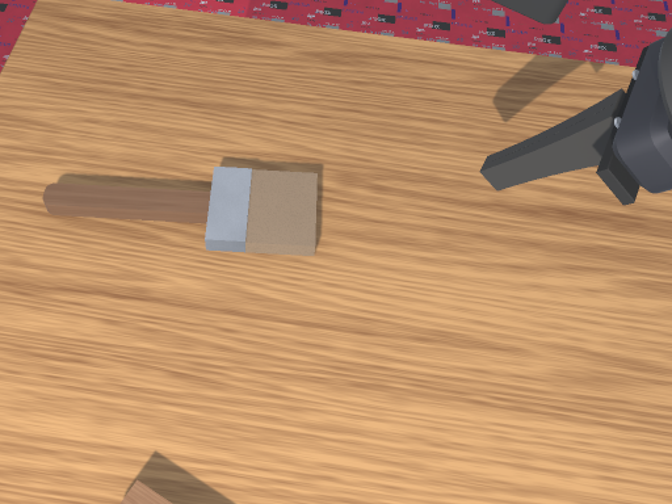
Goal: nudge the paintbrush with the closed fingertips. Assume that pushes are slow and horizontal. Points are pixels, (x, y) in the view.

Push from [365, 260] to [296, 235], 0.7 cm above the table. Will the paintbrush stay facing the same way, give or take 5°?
Yes
